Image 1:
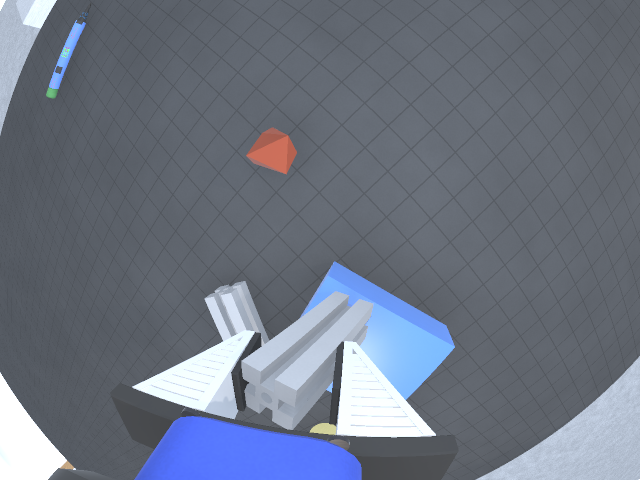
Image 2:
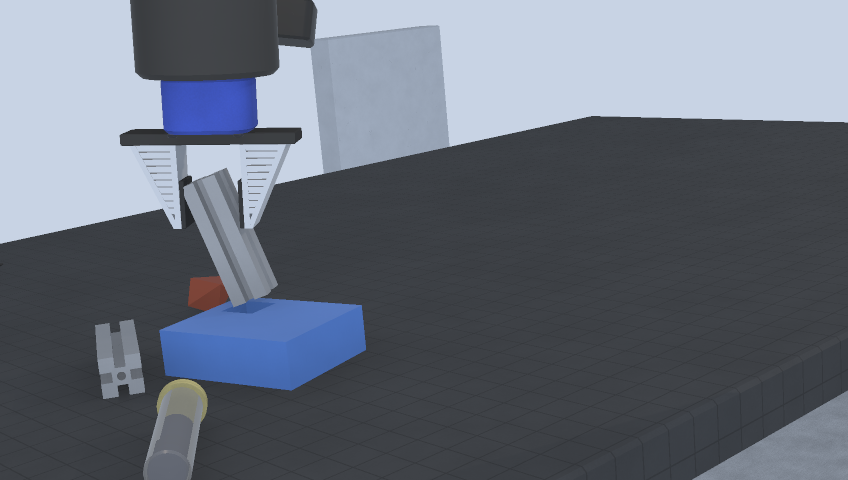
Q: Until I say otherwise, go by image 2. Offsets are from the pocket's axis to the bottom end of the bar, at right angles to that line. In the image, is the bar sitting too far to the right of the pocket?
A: Yes
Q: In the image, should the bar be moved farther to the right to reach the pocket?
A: No
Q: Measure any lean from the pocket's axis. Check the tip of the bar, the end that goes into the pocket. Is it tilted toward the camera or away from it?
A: Toward the camera
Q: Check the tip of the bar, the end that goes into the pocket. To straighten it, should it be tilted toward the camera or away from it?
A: Away from it
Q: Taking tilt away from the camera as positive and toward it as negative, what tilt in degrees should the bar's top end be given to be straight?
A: -5°
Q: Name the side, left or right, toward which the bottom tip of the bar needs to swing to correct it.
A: left
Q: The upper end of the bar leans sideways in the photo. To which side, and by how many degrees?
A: Left, 17°
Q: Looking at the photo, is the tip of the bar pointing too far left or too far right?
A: It's pointing too far right.
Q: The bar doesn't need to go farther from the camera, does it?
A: No, it doesn't.
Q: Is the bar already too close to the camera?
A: No
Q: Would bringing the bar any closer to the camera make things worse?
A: No
